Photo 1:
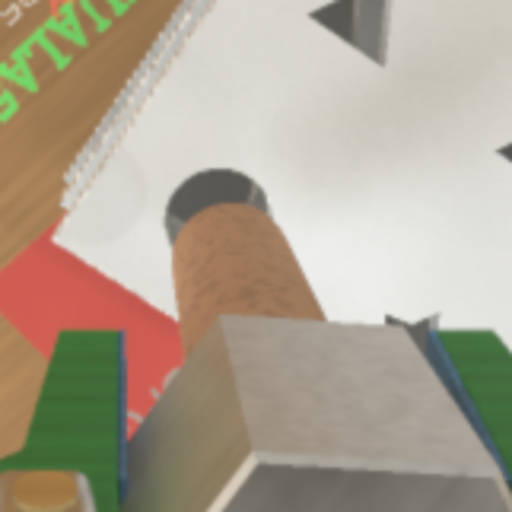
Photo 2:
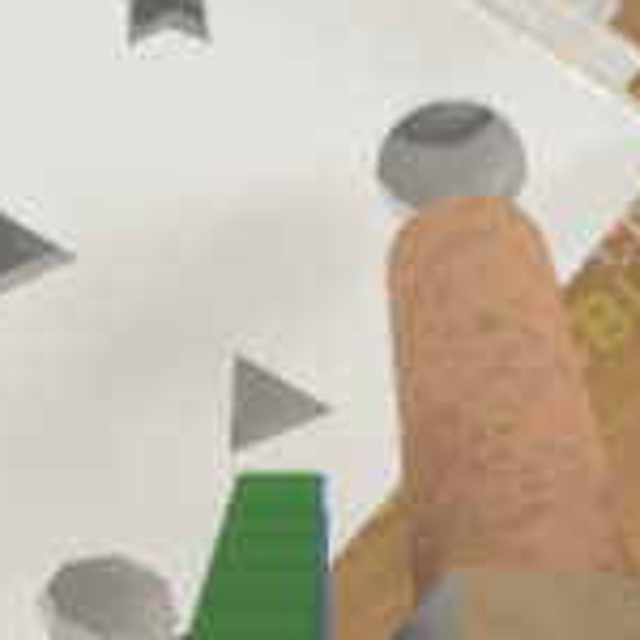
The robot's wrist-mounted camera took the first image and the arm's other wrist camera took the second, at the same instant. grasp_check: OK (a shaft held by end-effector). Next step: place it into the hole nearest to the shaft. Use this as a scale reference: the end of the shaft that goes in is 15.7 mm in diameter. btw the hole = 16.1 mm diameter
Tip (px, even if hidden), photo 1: x=229, y=258
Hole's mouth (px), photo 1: x=218, y=221
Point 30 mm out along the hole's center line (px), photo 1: x=237, y=278
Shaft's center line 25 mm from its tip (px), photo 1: x=248, y=317
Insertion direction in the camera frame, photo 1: [0.00, -0.22, 0.98]
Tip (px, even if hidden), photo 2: x=467, y=259
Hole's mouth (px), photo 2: x=450, y=169
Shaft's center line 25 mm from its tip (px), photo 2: x=491, y=398
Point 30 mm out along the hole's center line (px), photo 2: x=473, y=307
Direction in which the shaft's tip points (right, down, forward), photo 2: [0.00, -0.48, 0.88]
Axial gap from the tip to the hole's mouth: 20.7 mm
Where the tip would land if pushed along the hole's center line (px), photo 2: x=451, y=169
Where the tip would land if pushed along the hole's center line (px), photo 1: x=217, y=221
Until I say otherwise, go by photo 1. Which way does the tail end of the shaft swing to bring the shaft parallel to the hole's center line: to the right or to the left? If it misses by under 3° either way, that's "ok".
ok
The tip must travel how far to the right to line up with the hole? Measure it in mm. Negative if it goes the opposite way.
+0.1
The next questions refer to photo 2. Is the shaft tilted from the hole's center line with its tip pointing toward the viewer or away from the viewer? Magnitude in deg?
0°
